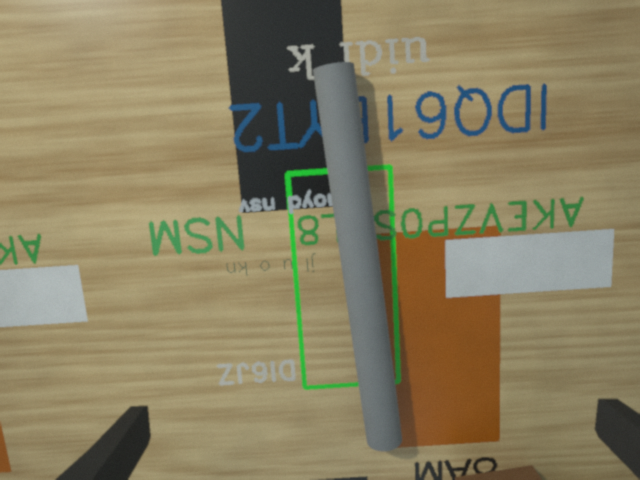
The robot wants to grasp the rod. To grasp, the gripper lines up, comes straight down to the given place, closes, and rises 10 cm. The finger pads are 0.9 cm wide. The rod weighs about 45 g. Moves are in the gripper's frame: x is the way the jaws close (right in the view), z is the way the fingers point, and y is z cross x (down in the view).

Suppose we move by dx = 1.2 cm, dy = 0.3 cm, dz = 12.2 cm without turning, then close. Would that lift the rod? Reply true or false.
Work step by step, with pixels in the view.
Open fingertips: [272, 274] and [463, 271]
Their height above the table: 1.6 cm
Way in: clear.
The fingers overlap it by 0.3 cm from their tips.
They meet a corner or a slope.
That's too steep for friction to hold.
Answer: false

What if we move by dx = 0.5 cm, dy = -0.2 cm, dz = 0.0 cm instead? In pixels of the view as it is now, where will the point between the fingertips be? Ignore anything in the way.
[399, 408]

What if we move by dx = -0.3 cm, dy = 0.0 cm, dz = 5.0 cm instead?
[343, 325]

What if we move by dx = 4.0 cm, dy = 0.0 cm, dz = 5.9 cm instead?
[473, 313]
